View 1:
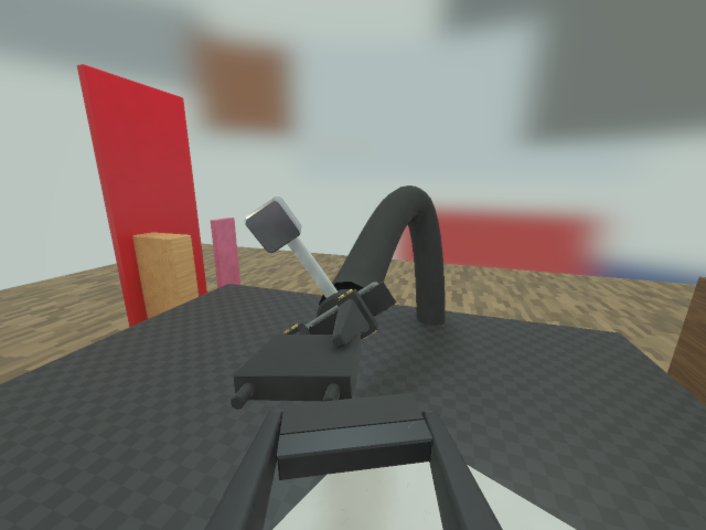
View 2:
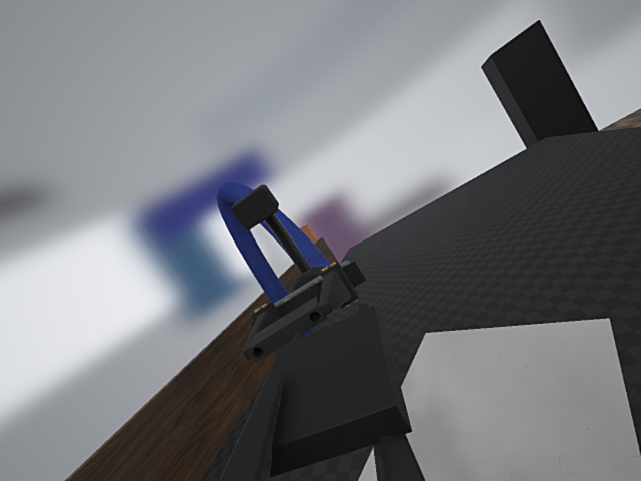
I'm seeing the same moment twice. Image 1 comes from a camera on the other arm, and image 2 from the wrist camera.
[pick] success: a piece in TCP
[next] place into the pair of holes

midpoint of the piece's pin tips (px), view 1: [281, 404]
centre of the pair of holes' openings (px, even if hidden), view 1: [349, 409]
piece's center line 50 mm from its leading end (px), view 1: [310, 356]
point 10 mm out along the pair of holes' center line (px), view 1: [347, 392]
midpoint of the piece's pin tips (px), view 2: [330, 321]
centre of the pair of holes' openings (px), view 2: [286, 334]
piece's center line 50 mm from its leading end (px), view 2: [326, 393]
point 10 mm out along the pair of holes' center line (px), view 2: [285, 341]
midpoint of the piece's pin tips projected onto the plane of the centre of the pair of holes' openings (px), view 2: [329, 315]
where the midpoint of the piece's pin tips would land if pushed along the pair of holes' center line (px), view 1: [278, 424]
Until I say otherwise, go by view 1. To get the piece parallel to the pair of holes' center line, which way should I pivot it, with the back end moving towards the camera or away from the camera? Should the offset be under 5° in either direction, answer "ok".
towards
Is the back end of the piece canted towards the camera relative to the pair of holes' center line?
no
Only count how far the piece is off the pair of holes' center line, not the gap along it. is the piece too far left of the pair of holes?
yes
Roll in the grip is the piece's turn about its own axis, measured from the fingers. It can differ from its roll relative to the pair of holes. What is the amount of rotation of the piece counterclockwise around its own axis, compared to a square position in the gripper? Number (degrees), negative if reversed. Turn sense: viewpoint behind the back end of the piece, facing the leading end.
30
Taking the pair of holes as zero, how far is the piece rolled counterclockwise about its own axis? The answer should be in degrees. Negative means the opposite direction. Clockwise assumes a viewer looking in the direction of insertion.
-2
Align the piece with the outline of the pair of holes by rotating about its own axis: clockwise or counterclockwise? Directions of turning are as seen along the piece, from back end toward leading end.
counterclockwise
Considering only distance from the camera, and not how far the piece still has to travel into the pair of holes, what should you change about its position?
Move it closer to the camera
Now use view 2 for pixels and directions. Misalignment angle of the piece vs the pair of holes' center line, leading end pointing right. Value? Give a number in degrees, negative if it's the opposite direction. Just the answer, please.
6
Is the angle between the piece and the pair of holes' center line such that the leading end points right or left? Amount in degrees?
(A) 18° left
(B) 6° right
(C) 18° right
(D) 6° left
B
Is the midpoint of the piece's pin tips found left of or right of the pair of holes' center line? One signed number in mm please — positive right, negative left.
27
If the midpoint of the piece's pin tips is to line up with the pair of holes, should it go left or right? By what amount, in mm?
left, 27 mm
